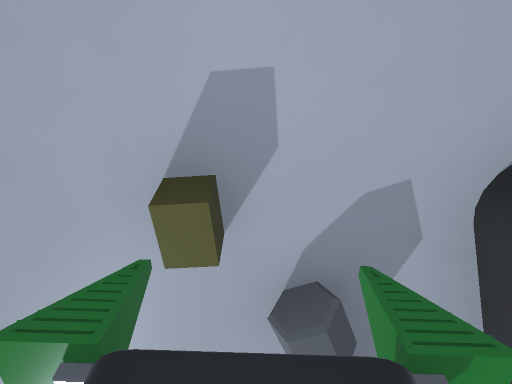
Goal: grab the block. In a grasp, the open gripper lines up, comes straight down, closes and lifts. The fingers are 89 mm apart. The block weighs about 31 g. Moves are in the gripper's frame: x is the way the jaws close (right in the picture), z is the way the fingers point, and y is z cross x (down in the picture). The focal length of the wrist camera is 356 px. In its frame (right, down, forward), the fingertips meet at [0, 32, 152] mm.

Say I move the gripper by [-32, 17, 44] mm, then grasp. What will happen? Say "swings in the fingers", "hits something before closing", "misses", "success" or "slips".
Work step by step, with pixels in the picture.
Open fingertips: [118, 234] and [277, 239]
Their height above the table: 14 mm
Way in: clear.
The fingers overlap it by 16 mm from their tips.
Width at the pads: 30 mm
Once gripped, the pads press on it about 5° from head-on.
Weight: about 31 g
Center of mass: [190, 221], 12 mm horizontally from the middle of where it's gripped
The pads can hold that.
Answer: success

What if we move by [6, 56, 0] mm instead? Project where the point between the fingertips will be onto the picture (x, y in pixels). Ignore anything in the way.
[263, 353]

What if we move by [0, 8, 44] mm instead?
[256, 224]
